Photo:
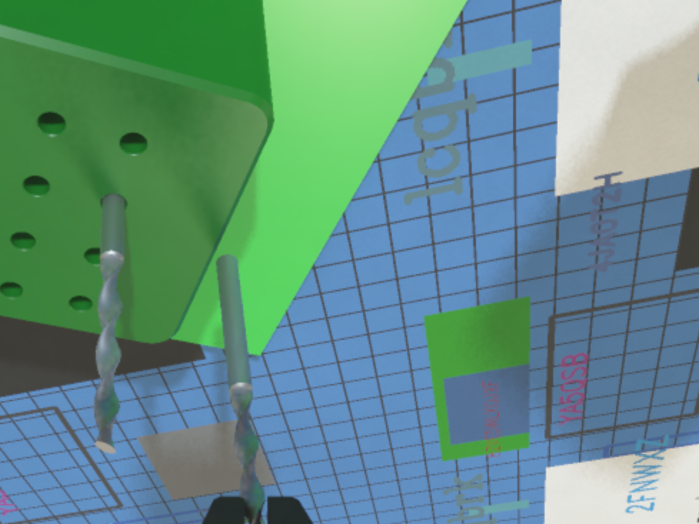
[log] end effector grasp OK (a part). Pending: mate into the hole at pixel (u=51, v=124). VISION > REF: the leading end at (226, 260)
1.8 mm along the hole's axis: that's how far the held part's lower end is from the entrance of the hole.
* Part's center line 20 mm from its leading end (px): (237, 360)
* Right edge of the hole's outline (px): (65, 124)
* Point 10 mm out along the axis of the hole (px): (47, 174)
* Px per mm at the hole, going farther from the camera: 6.1
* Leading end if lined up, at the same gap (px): (50, 133)
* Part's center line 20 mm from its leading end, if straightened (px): (231, 362)
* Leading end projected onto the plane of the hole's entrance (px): (226, 252)
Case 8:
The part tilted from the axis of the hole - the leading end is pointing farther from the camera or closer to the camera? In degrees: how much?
1.3° farther
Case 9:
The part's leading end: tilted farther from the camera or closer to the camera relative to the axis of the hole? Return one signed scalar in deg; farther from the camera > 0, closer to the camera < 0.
1.3
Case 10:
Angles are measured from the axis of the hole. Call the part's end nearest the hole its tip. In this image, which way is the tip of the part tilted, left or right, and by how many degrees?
Left, 2.3 degrees
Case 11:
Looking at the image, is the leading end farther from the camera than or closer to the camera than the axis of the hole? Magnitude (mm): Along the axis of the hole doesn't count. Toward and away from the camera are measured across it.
23.2 mm farther
